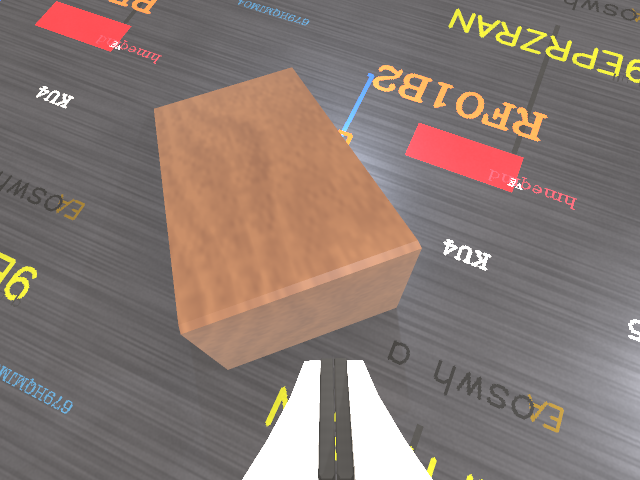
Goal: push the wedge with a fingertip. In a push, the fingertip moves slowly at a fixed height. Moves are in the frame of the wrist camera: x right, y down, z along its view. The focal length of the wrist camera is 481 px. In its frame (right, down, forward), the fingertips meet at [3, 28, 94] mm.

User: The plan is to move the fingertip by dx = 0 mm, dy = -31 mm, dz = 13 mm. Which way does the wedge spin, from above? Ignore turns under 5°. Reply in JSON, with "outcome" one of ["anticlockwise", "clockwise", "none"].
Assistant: {"outcome": "anticlockwise"}

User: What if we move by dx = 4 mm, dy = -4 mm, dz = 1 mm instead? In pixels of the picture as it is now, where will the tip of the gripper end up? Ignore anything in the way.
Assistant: [352, 361]

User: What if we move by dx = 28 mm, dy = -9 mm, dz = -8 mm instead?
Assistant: [490, 345]
